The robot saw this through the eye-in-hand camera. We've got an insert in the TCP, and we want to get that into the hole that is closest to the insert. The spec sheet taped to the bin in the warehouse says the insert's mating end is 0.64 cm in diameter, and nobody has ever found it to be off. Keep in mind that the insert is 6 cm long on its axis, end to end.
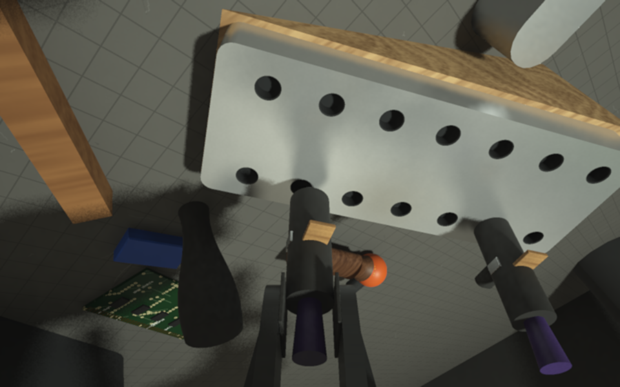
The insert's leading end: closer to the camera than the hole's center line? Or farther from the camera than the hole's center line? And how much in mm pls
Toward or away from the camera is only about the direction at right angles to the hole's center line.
0.3 mm farther

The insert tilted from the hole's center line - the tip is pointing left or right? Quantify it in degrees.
0°

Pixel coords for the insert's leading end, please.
(309, 192)

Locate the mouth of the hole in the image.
(301, 187)

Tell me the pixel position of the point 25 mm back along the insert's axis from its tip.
(309, 246)

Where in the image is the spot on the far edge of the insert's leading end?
(309, 197)

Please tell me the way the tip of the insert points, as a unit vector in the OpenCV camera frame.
[0.00, -0.68, 0.74]

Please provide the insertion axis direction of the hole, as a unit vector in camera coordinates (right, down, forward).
[0.00, -0.68, 0.74]

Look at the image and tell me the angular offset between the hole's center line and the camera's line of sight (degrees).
42

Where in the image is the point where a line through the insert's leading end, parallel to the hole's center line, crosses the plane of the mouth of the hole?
(309, 188)
